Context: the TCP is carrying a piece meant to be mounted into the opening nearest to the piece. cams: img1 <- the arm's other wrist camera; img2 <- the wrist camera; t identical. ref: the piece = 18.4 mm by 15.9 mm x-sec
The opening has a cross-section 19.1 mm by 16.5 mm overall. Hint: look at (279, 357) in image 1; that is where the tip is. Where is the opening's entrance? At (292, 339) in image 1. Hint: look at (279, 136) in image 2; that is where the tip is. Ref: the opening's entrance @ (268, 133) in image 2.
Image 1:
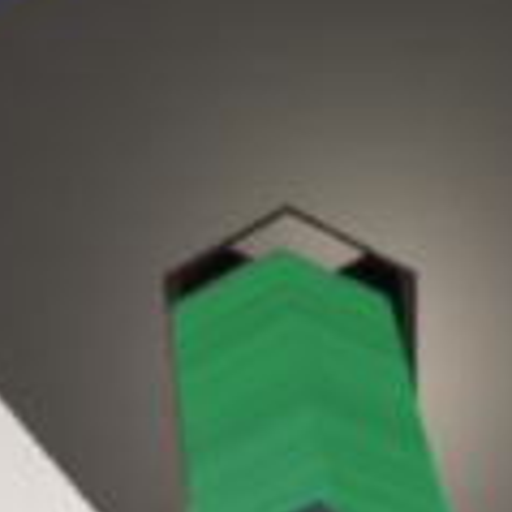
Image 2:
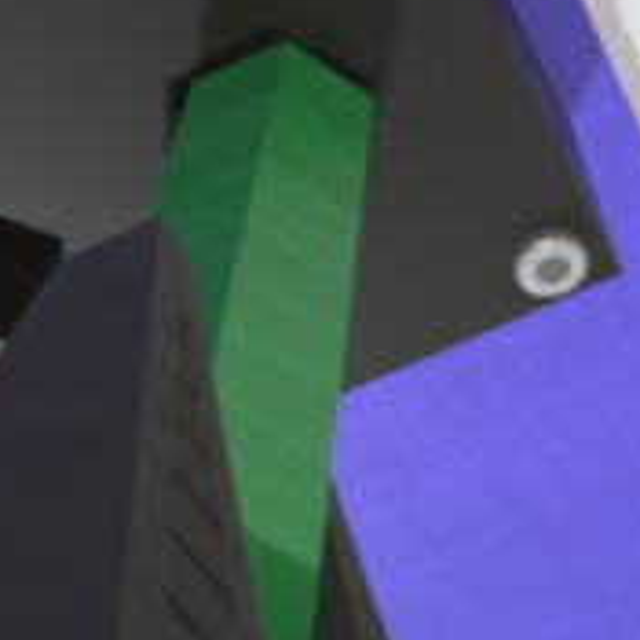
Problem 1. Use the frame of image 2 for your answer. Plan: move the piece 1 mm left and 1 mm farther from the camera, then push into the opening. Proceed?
No. Swing the piece's rear end 8° right and 4° farther from the camera, pivoting on its tip. Twist it 2° counterclockwise, as seen from its rear end. Then make that move, and slide it straight in.
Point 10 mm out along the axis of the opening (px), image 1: (288, 410)
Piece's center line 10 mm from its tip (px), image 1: (294, 435)
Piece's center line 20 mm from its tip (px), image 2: (254, 257)
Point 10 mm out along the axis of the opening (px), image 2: (271, 195)
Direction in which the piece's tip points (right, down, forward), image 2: [0.14, -0.62, 0.77]
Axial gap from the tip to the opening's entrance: 1 mm
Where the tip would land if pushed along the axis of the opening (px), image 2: (279, 127)
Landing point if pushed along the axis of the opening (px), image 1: (280, 347)

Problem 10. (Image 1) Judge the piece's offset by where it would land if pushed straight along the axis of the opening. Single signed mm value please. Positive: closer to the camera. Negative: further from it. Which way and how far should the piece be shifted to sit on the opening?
1

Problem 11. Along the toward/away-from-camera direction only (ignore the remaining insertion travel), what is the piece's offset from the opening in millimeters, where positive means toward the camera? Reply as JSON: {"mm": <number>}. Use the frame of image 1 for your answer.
{"mm": -1}

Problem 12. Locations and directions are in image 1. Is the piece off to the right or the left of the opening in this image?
The left

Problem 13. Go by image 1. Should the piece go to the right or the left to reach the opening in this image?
The right
